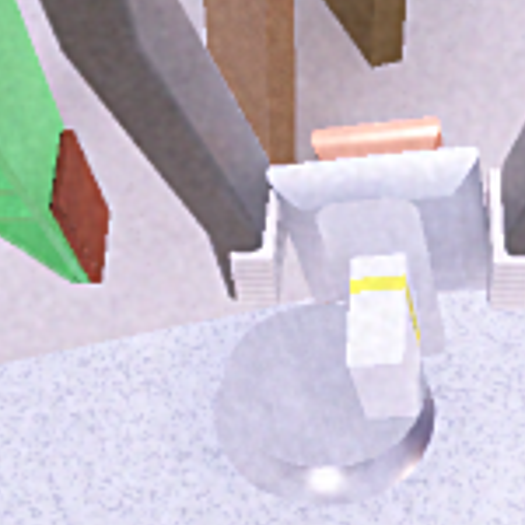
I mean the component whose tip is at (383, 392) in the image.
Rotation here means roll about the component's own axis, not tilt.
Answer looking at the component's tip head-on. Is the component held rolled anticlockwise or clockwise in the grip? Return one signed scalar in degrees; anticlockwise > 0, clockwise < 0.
+9.5
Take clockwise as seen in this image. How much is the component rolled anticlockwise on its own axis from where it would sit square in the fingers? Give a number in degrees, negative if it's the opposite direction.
+9.5
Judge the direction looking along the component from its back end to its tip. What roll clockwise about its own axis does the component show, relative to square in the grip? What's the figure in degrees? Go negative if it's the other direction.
+9.5
